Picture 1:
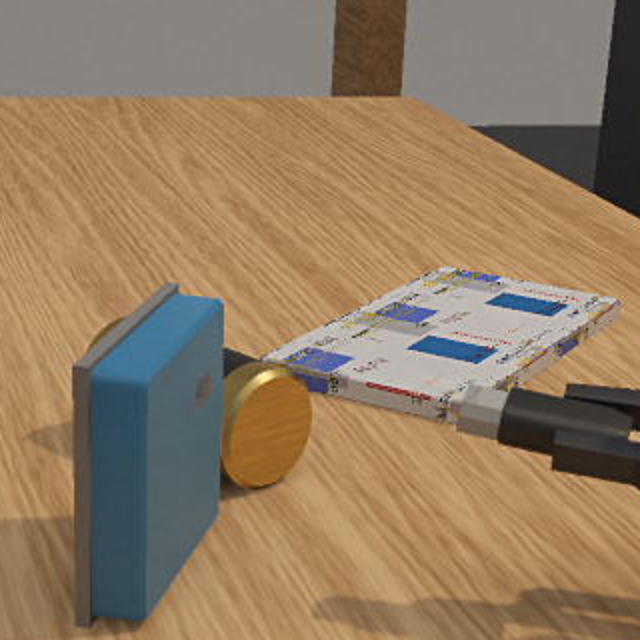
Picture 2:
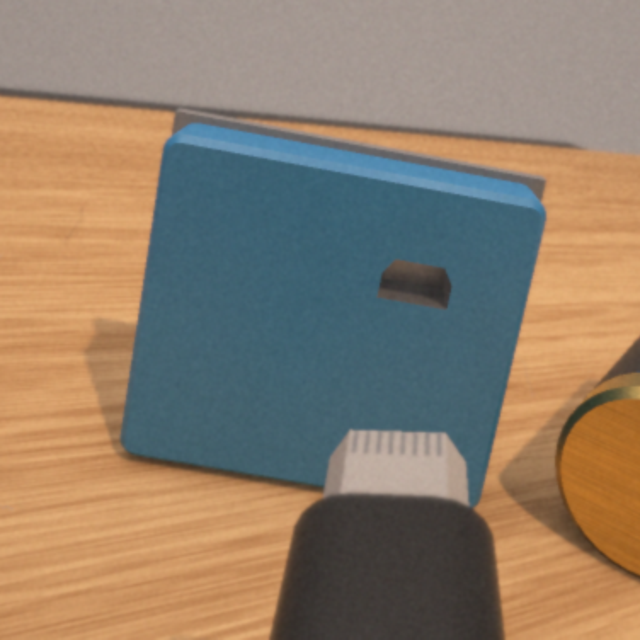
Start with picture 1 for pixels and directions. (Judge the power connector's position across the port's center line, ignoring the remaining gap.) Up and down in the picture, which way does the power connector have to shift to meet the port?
Down

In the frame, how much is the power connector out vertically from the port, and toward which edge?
4.5 mm, toward the top edge

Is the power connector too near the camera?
Yes

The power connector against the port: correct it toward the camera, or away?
away

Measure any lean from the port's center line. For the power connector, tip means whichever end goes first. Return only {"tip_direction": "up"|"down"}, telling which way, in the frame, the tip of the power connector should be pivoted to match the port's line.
{"tip_direction": "down"}

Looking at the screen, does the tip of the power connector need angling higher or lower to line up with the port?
Lower

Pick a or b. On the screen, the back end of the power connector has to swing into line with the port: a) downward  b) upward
b
